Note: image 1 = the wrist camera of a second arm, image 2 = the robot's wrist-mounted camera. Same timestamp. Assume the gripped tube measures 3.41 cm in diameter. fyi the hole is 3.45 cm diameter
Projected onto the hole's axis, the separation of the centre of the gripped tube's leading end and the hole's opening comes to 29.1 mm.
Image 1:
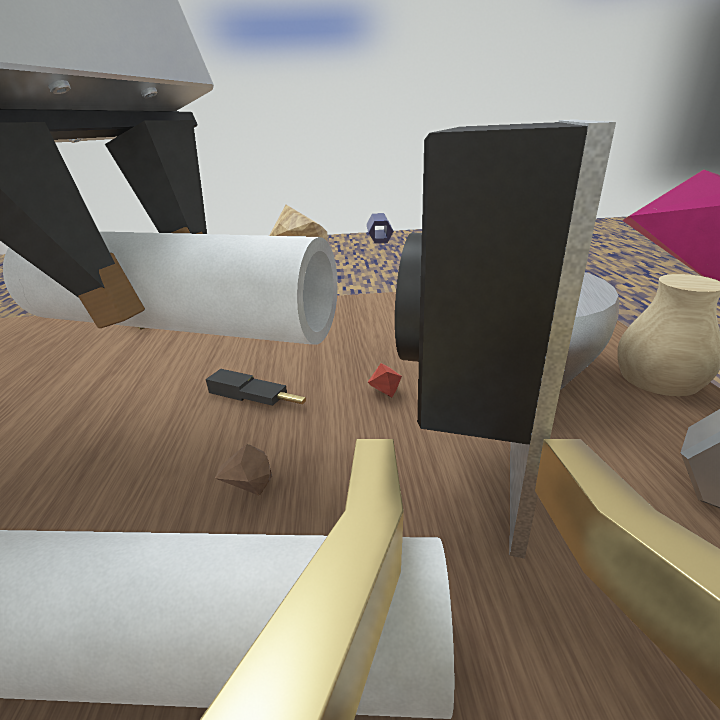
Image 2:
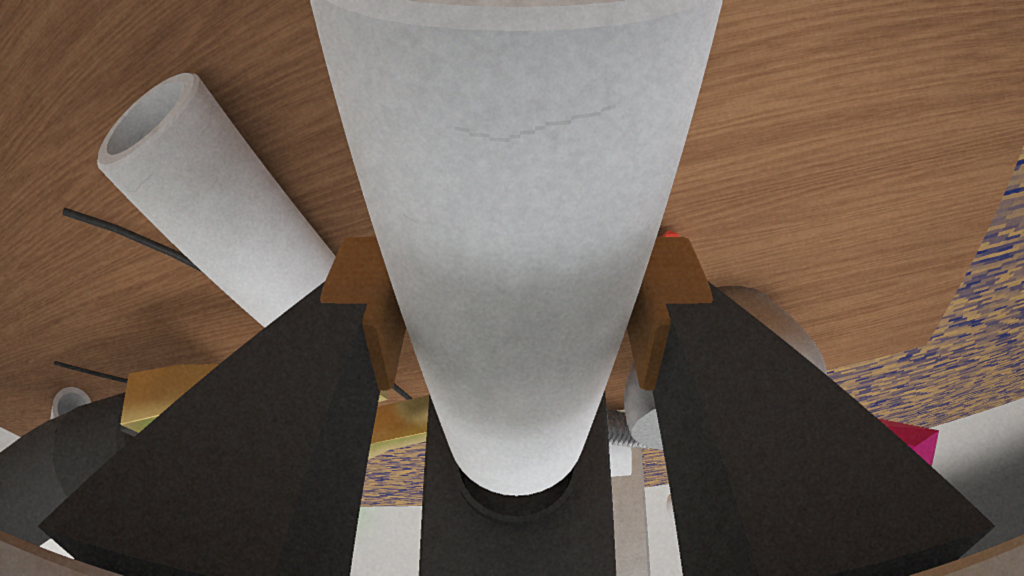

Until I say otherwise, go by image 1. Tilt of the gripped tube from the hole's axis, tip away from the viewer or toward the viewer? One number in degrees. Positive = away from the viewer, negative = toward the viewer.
0
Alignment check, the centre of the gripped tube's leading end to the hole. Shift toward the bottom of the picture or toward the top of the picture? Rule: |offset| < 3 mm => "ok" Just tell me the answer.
ok
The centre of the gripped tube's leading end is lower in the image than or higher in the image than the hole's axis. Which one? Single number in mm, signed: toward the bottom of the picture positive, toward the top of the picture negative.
0.0
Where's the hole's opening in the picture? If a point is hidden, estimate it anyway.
(408, 297)
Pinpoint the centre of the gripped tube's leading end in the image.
(319, 292)
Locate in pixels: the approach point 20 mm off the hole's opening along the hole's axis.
(346, 293)
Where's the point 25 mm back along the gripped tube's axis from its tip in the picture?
(250, 287)
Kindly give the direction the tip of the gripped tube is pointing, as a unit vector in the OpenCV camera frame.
[0.96, 0.10, -0.28]
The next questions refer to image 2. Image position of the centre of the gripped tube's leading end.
(516, 428)
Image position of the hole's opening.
(516, 459)
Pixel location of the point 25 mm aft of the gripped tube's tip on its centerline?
(516, 390)
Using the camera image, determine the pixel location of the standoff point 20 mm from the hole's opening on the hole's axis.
(516, 439)
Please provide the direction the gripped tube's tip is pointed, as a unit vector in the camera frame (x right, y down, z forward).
[0.00, 0.56, 0.83]
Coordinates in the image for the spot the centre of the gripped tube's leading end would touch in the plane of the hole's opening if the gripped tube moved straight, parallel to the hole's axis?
(516, 459)
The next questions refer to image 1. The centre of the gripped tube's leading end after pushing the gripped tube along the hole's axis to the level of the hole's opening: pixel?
(408, 297)
